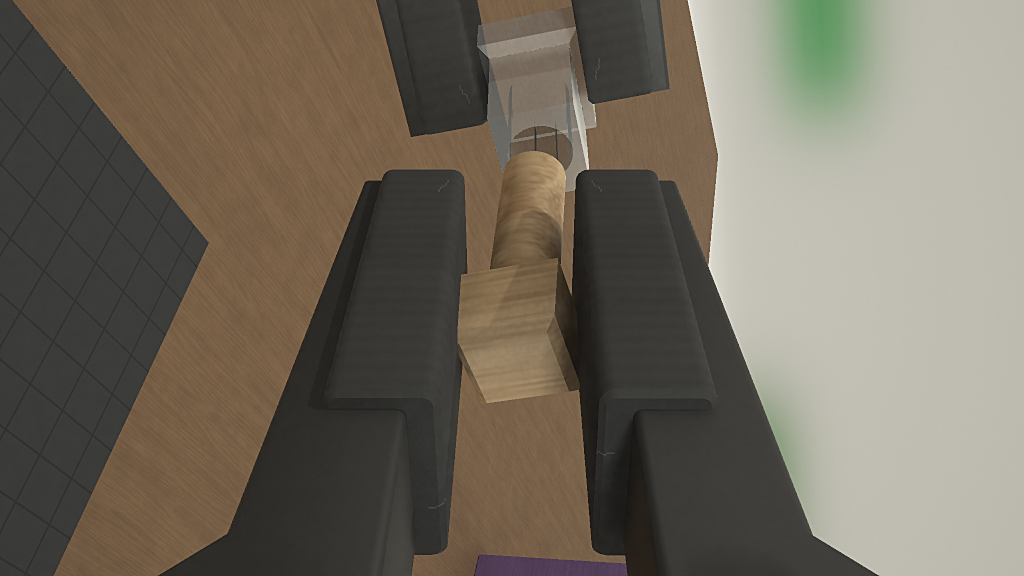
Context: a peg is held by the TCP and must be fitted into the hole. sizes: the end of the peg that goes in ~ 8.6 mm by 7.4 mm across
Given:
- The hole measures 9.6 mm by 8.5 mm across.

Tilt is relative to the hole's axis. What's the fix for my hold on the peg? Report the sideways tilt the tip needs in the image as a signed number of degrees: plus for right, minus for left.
-4°

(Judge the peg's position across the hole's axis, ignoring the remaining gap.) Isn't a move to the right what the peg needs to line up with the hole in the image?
Yes

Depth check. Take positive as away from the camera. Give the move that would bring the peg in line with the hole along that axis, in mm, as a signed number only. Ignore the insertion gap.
+4.5

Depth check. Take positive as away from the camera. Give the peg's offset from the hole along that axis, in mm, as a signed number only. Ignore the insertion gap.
-4.5

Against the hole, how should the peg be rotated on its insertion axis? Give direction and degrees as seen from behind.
Clockwise 4°

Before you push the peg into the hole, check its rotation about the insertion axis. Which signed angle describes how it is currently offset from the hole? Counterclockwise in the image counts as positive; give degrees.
+4°
